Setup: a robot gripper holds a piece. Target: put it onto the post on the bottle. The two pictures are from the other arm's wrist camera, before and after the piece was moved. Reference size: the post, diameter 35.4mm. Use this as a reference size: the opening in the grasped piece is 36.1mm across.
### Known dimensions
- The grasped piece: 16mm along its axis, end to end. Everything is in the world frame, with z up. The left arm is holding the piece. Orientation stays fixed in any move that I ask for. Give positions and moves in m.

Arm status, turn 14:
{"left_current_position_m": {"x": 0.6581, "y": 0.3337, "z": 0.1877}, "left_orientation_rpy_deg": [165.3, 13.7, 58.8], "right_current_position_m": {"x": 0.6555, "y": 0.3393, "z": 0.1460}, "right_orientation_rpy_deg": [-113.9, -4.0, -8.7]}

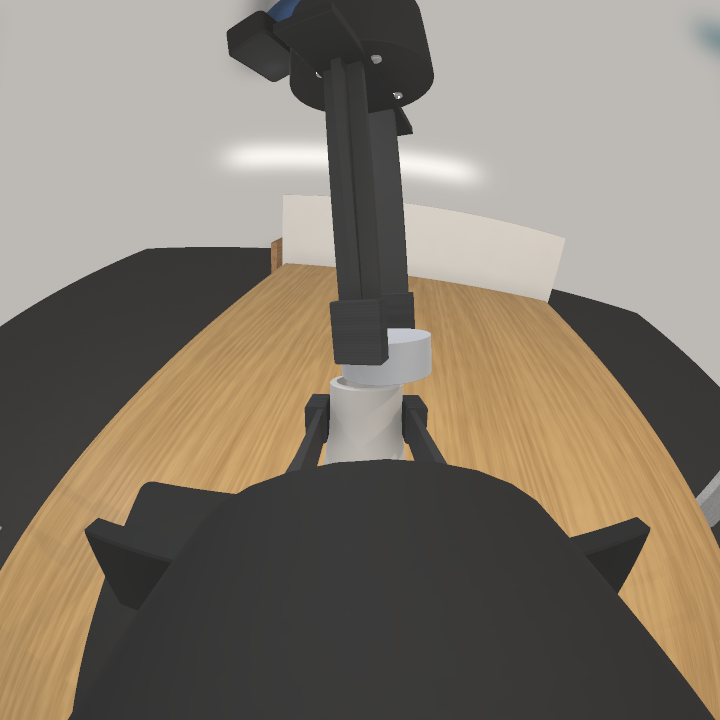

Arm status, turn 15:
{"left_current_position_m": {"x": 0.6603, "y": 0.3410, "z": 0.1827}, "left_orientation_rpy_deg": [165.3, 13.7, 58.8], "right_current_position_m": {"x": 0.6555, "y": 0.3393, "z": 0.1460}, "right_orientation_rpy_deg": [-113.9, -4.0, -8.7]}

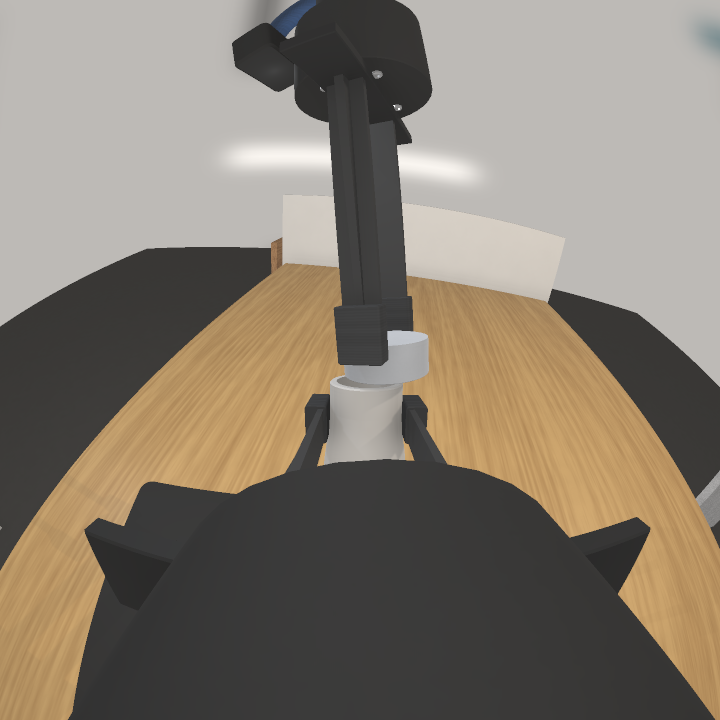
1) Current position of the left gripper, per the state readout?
{"x": 0.6603, "y": 0.3410, "z": 0.1827}
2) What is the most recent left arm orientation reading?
[165.3, 13.7, 58.8]
